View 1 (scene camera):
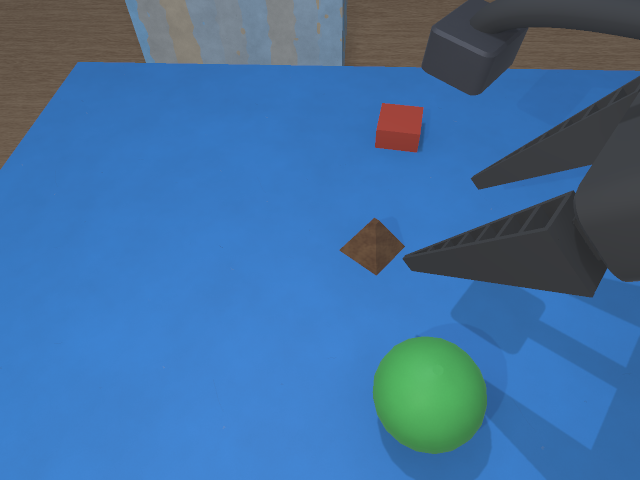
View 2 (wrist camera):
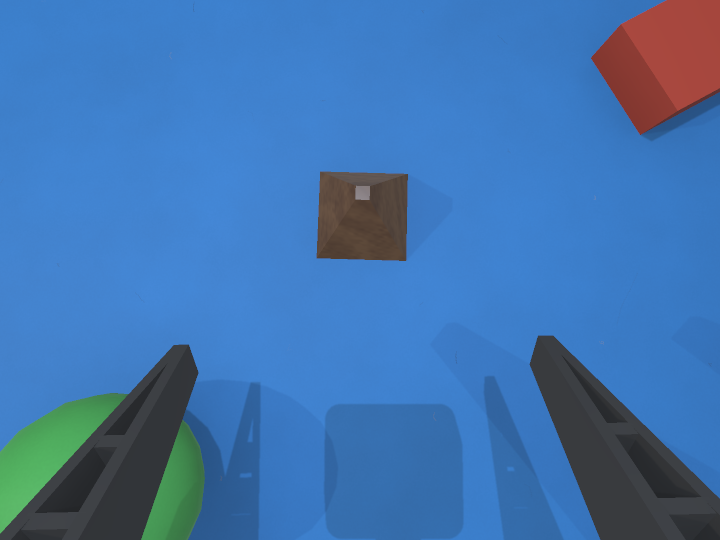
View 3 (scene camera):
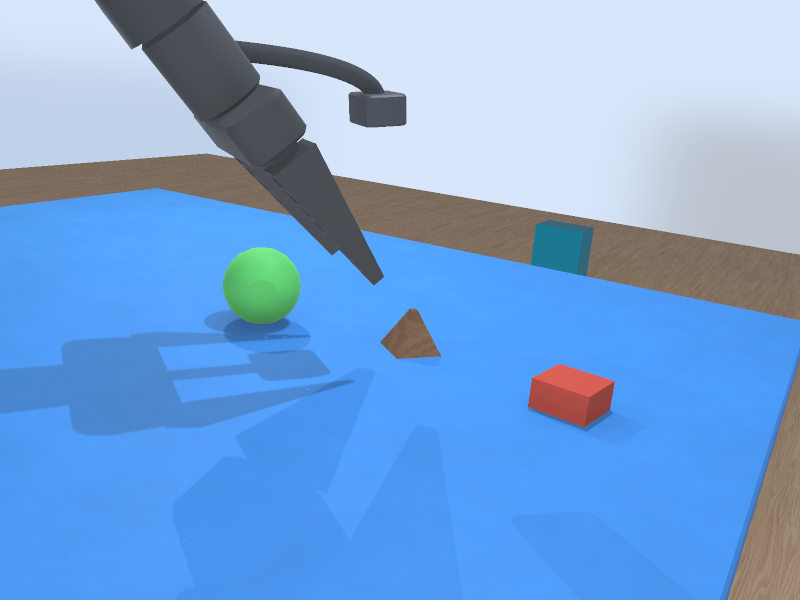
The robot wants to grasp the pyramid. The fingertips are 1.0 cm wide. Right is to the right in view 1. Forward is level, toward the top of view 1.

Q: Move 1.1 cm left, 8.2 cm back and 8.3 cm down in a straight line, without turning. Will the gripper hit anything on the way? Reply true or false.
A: true
